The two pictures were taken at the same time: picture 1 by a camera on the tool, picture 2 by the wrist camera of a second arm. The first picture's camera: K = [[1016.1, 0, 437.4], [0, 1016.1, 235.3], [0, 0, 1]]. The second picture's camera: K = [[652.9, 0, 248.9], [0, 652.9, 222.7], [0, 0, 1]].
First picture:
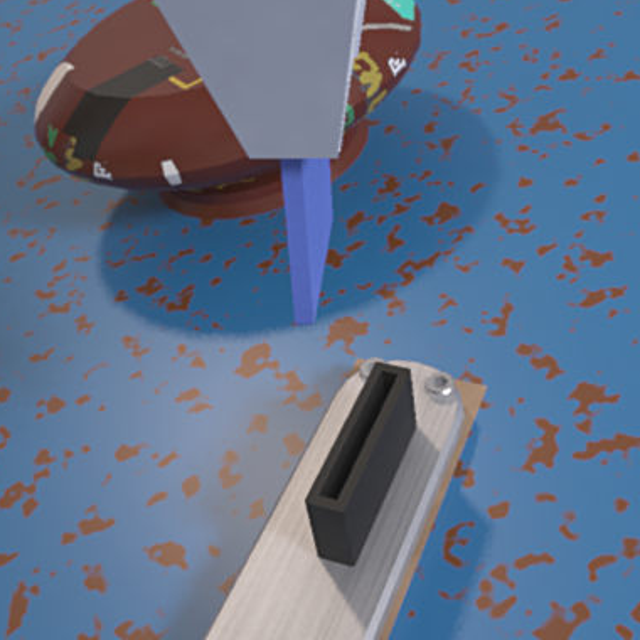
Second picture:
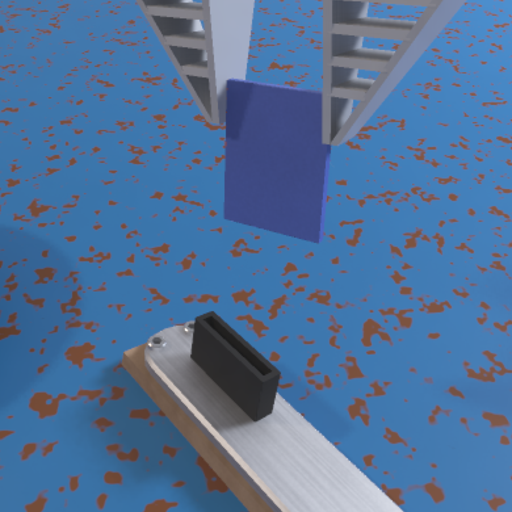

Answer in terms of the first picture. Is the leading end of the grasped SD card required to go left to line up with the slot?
no
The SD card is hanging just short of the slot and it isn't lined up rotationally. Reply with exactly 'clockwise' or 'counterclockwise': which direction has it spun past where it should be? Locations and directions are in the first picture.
counterclockwise
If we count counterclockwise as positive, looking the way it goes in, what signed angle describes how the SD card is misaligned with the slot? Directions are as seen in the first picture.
19°
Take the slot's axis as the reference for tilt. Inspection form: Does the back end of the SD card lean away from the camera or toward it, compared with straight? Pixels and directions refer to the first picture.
The back end leans 8° away from the camera.
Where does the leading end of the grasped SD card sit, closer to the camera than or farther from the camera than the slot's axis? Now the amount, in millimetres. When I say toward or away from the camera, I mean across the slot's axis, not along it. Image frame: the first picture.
closer, 4.3 mm
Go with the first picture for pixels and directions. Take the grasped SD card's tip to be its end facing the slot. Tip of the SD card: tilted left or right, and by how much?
Left by 5°
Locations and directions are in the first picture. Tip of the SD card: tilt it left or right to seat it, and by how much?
Right by 5°
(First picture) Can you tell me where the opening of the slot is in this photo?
[360, 431]
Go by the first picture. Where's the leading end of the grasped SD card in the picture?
[315, 268]
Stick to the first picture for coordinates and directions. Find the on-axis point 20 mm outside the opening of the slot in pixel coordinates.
[345, 337]
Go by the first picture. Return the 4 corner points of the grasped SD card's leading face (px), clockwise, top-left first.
[317, 219], [332, 219], [314, 325], [295, 325]
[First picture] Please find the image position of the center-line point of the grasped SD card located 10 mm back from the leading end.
[310, 197]
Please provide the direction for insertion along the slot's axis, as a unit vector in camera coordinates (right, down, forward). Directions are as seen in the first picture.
[0.06, 0.77, 0.64]
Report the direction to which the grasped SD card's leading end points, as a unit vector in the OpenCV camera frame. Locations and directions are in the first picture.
[0.00, 0.86, 0.52]
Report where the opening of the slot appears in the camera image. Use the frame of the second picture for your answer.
[236, 344]
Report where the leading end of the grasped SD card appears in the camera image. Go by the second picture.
[271, 229]
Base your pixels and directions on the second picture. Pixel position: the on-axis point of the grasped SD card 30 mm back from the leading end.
[278, 95]
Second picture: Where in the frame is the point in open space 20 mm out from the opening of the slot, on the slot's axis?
[246, 280]
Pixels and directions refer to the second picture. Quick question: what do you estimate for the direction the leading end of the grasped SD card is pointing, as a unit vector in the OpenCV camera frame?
[-0.04, 0.92, 0.39]
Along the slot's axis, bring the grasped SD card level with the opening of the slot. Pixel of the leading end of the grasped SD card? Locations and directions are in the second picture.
[249, 355]
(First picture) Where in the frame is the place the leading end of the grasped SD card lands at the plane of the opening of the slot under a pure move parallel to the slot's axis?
[349, 456]
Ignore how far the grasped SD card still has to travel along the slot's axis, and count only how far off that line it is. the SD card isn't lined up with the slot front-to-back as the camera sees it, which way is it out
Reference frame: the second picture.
forward, toward the camera
